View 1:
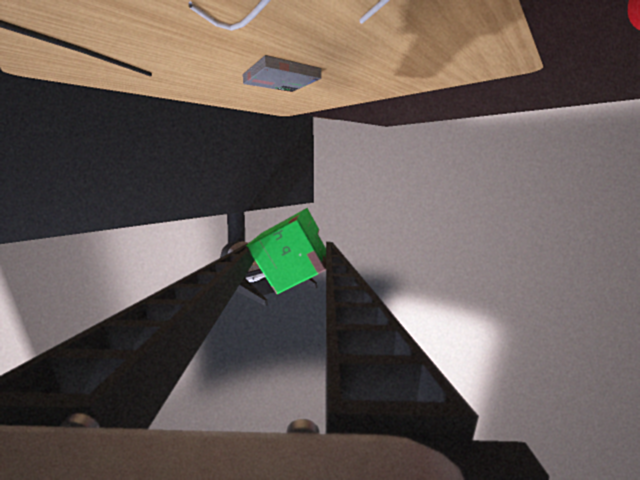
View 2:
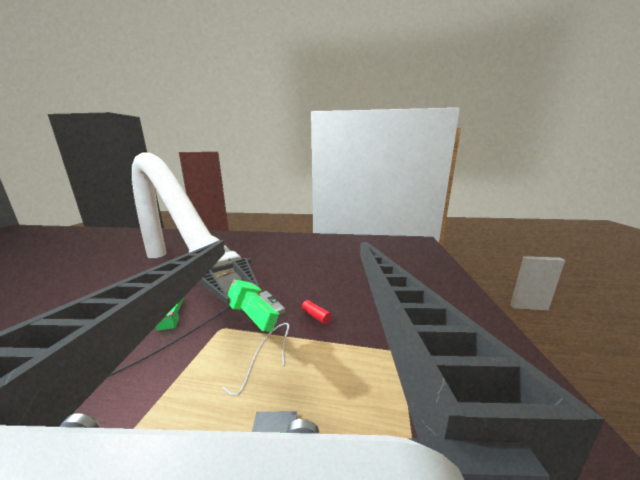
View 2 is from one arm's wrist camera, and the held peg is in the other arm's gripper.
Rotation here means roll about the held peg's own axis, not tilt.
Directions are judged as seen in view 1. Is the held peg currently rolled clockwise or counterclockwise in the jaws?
Counterclockwise
